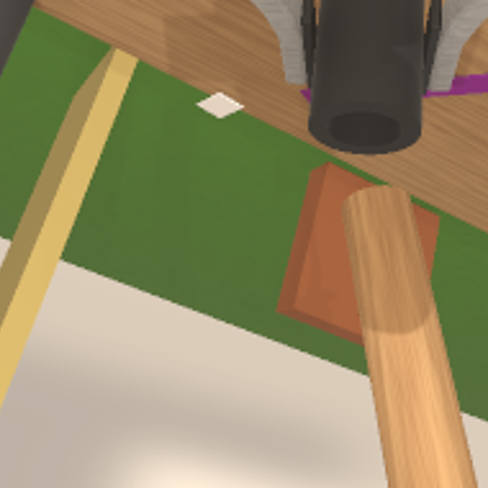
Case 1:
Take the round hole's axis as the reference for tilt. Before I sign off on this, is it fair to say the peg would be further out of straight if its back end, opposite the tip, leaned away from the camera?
No
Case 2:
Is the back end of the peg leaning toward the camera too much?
Yes
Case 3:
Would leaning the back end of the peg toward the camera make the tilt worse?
Yes
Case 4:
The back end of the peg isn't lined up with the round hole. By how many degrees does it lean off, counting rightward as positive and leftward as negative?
+12°
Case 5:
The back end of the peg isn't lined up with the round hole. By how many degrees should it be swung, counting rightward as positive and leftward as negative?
-12°
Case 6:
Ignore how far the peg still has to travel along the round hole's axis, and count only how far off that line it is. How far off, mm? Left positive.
-3 mm
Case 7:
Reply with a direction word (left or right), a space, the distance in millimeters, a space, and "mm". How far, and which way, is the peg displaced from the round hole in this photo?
right 3 mm
